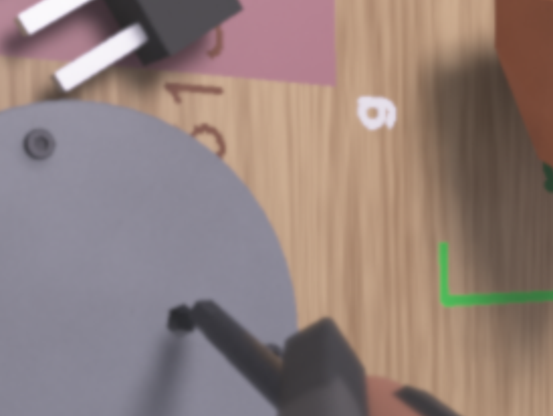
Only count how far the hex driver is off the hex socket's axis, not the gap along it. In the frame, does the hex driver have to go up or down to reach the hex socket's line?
It has to go down in the frame.
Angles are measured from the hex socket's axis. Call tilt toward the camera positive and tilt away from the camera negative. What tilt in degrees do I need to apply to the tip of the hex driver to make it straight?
+8°
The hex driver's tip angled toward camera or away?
away
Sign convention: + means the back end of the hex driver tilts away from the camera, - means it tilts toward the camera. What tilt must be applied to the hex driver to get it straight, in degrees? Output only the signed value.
+8
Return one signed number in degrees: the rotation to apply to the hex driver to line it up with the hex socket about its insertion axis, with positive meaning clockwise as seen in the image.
-15
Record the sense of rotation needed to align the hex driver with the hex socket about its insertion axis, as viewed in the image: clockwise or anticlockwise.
anticlockwise
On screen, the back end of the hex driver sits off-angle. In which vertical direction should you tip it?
Up
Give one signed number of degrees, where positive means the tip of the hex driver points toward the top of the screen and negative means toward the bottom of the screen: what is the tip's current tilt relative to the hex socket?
15
